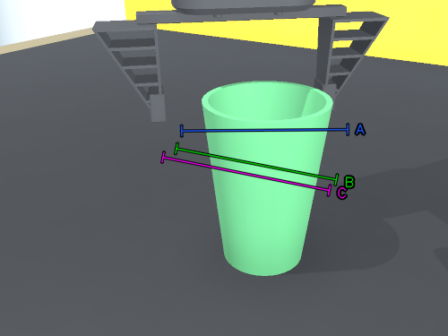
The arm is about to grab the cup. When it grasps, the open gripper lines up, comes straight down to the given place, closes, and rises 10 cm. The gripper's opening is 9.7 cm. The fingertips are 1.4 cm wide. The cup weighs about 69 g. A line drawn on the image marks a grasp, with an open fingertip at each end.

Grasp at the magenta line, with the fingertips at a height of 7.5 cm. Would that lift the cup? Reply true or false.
false
